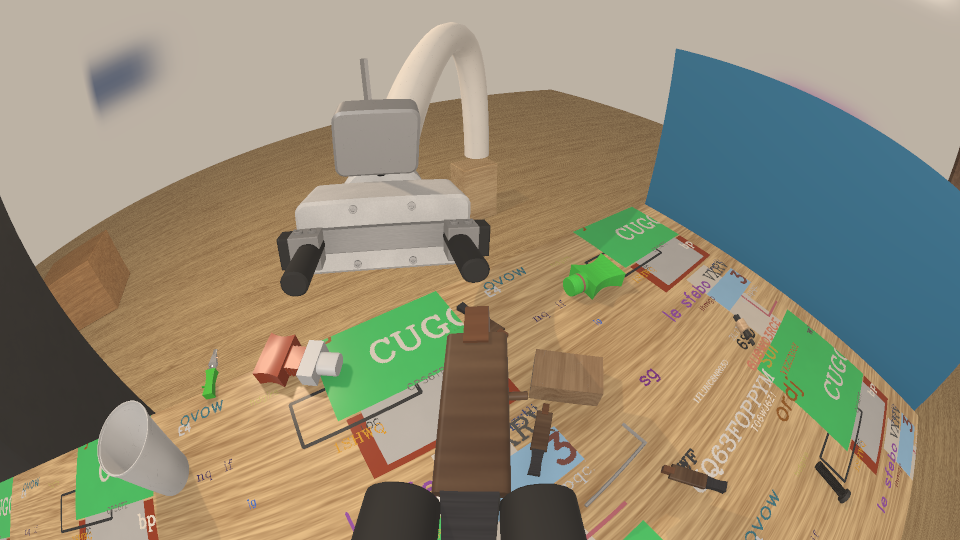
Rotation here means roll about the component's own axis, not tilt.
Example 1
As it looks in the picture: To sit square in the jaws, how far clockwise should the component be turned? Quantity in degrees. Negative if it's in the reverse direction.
+4
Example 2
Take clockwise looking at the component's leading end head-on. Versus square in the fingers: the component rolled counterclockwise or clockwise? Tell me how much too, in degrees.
Clockwise, 4°
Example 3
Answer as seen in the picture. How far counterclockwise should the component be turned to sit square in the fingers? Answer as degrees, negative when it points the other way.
-4
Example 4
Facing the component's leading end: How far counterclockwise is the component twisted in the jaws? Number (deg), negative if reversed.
-4
